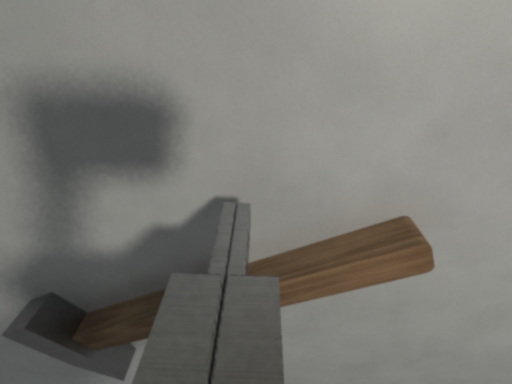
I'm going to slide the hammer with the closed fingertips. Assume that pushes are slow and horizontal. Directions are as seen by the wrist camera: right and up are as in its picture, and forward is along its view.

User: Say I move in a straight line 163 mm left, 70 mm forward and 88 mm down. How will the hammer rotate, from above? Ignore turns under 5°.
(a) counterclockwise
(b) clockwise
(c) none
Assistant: a
